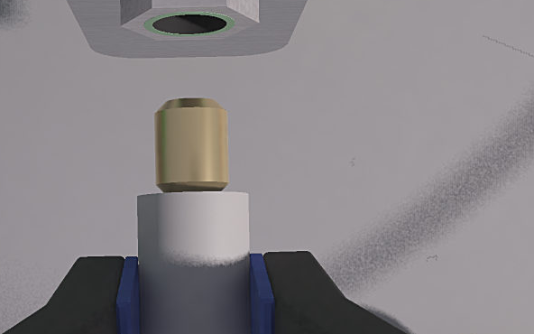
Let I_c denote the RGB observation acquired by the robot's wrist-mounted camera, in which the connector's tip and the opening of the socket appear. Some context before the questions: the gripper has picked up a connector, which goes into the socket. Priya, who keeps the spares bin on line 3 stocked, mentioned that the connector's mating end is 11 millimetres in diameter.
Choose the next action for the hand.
It's lined up and straight, so guide it straight in.
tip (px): (190, 102)
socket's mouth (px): (189, 24)
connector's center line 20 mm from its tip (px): (193, 235)
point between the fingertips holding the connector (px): (194, 297)
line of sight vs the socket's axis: 75 degrees
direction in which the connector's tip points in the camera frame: [-0.02, -1.00, 0.02]
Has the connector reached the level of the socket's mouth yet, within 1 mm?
no
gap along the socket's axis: 12 mm
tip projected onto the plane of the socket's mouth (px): (189, 24)
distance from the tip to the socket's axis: 0 mm
